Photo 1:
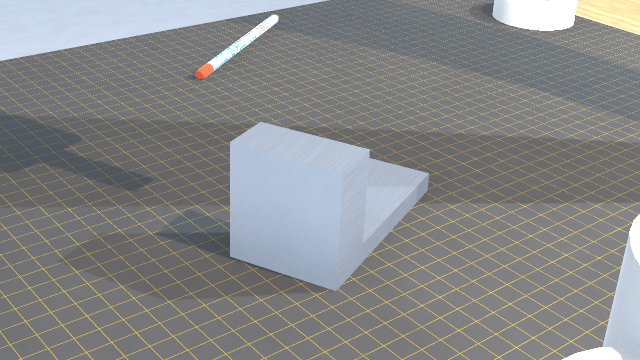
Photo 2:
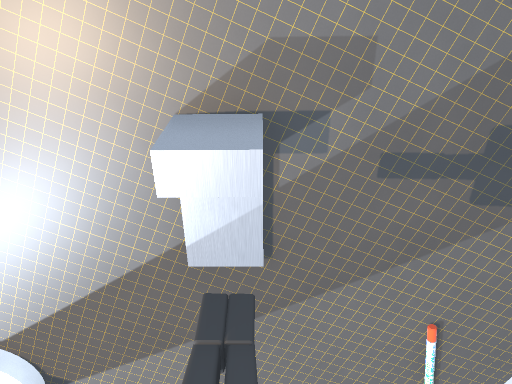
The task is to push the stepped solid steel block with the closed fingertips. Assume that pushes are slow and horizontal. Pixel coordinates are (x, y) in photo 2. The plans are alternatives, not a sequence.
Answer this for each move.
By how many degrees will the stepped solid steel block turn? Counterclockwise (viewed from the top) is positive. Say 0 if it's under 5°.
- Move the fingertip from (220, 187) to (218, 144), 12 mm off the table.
0
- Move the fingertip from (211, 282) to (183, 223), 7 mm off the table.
-14
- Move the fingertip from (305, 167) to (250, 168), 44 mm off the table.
10
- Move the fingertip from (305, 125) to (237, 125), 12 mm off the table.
19
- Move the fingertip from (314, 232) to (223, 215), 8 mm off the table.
-32
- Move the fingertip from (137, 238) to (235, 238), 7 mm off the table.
34
